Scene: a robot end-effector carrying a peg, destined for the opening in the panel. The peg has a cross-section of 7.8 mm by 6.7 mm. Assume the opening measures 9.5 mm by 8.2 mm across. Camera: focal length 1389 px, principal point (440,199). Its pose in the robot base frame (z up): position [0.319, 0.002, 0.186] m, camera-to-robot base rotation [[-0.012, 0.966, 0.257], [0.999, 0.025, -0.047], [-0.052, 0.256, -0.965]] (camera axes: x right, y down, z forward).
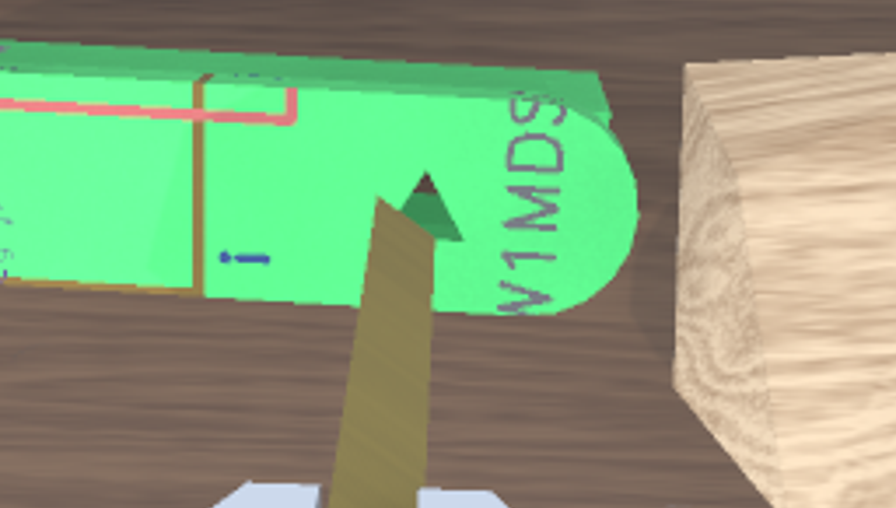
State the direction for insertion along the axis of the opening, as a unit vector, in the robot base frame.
[0.00, 0.00, -1.00]

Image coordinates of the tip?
(393,231)

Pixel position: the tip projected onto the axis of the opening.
(417,245)

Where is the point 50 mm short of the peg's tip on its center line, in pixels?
(362,492)

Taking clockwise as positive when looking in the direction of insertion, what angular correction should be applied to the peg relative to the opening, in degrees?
24°

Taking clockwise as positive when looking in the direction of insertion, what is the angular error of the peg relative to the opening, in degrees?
-24°

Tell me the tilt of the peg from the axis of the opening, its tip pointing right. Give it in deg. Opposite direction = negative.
-4

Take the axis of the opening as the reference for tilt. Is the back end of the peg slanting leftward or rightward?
It slants rightward.

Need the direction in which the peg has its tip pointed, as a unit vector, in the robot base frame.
[-0.10, -0.04, -0.99]

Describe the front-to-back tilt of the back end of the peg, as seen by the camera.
Leaning away from the camera

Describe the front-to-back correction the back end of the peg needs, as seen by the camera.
Leaning toward the camera

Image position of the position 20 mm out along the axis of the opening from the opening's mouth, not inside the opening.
(411,269)

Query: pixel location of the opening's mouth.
(424,216)

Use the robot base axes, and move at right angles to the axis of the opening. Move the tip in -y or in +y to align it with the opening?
+y

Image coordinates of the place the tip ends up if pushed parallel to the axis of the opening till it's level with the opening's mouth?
(401,203)

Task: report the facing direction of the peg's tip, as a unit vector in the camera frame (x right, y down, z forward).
[0.01, -0.35, 0.94]
